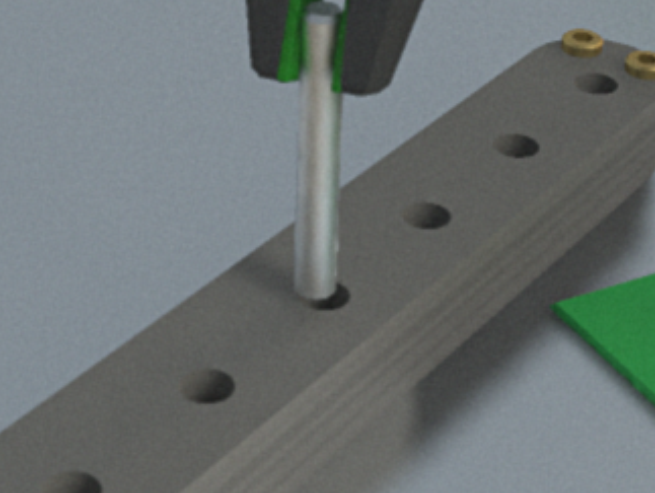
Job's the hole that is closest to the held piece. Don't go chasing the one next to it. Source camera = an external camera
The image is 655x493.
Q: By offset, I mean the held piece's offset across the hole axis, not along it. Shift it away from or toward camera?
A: Away

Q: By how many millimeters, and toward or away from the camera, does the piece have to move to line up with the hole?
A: 1.1 mm away from the camera.

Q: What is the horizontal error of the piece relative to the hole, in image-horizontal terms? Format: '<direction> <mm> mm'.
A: left 1.2 mm

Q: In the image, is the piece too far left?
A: Yes

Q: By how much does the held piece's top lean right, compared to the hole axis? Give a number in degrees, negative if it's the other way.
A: -1

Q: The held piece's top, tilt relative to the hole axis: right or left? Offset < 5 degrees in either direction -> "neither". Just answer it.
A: neither

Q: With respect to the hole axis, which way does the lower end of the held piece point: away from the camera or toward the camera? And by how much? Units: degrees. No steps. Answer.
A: 0 degrees
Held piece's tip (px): (314, 291)
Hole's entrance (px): (324, 295)
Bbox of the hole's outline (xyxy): [297, 279, 350, 310]
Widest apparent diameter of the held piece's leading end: 30 px
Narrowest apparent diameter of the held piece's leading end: 17 px
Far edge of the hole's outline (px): (324, 279)
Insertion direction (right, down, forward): [-0.03, 0.85, 0.52]
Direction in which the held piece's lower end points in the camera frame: [-0.02, 0.86, 0.52]
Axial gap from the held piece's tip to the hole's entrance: 1.3 mm
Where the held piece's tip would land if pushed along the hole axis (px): (314, 300)
